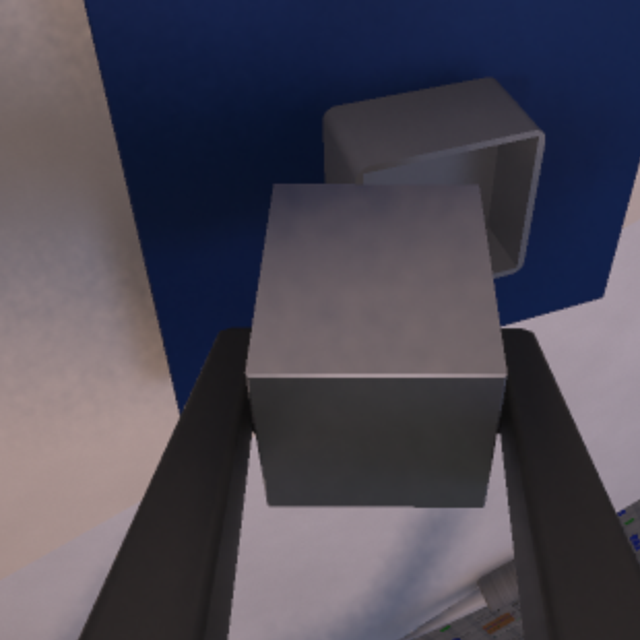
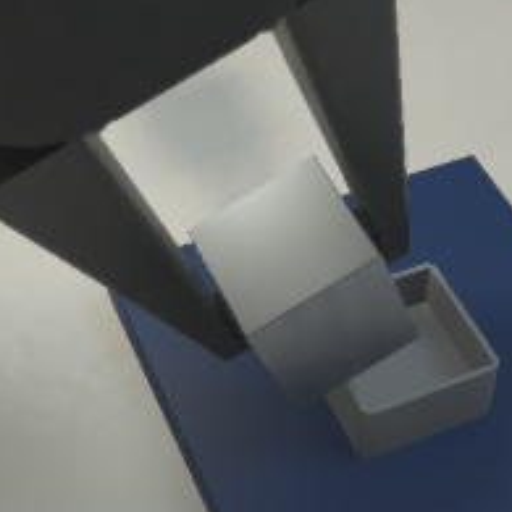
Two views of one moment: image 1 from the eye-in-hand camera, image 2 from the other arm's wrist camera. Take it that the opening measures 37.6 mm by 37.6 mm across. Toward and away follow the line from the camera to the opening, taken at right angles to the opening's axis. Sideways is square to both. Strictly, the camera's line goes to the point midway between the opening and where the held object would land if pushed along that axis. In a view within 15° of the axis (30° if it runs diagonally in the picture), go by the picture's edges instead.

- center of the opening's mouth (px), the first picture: [447, 225]
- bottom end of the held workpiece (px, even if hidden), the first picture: [376, 254]
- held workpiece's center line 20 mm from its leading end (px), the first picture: [376, 338]
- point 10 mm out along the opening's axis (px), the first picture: [468, 257]
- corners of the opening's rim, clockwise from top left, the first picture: [363, 173], [539, 135], [517, 267], [363, 308]
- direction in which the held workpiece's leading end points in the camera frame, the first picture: [0.00, -0.63, 0.77]
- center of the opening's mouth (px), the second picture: [400, 335]
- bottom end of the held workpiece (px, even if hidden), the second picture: [329, 323]
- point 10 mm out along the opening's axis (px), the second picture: [403, 311]
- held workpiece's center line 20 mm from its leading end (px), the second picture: [306, 286]
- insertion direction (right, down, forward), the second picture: [-0.04, 0.64, 0.77]
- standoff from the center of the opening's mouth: 8 mm
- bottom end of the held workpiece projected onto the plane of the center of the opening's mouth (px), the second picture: [328, 343]
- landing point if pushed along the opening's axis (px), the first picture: [361, 226]
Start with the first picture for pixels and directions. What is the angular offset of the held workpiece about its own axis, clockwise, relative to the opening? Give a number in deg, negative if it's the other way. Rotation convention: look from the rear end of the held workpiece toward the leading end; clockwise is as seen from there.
-1
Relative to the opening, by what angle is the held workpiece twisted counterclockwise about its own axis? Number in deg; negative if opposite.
1
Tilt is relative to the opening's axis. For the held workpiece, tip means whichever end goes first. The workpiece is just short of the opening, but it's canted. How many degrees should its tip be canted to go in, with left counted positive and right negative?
+19°
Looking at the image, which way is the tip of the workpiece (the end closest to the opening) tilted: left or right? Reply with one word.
right
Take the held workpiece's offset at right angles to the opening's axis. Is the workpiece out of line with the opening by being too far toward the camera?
Yes
